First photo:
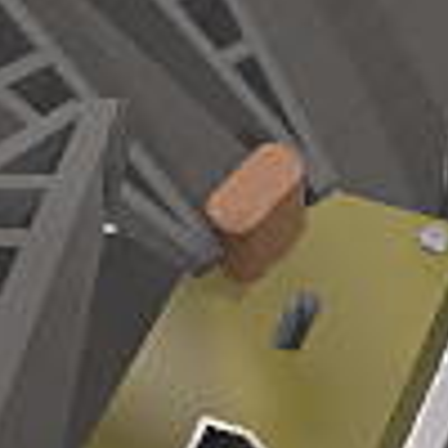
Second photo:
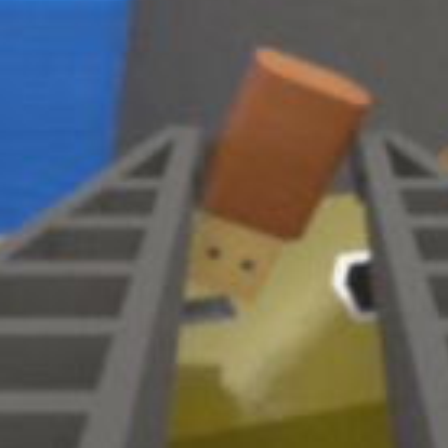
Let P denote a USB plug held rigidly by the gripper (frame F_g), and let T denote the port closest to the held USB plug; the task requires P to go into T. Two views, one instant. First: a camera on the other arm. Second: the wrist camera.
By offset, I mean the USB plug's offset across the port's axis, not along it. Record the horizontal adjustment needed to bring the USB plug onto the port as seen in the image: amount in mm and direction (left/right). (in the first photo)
5.1 mm right
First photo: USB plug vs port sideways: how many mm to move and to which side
5.1 mm, right
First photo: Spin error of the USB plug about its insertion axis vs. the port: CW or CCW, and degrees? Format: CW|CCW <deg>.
CW 21
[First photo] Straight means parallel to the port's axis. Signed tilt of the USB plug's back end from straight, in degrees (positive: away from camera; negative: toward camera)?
-19°
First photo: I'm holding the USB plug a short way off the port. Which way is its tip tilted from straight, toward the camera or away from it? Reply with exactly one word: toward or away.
away
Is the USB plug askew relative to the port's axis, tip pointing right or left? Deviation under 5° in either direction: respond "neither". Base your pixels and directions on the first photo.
neither
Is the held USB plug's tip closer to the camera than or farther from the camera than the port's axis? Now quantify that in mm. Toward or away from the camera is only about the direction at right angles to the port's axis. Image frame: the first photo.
Farther, 2.7 mm
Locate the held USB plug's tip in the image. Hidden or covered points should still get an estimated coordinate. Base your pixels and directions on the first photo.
(265, 269)
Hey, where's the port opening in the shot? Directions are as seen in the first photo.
(296, 321)
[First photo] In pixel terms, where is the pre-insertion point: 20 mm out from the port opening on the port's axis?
(294, 247)
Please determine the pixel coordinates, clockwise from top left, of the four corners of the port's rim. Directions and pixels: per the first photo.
(296, 291), (322, 299), (296, 351), (270, 343)
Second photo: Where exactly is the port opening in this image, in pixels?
(194, 311)
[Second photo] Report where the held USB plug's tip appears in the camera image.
(215, 283)
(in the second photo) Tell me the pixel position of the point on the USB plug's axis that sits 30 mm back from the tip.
(298, 108)
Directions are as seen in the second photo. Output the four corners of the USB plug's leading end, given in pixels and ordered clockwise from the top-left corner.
(176, 262), (251, 287), (253, 304), (176, 278)
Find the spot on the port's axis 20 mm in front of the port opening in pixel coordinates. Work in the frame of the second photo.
(213, 212)
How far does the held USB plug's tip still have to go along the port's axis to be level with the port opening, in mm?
11.4 mm
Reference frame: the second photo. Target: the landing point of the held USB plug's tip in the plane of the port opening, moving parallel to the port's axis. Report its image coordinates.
(204, 338)
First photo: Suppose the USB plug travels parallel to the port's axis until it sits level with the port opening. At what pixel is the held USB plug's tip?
(267, 310)
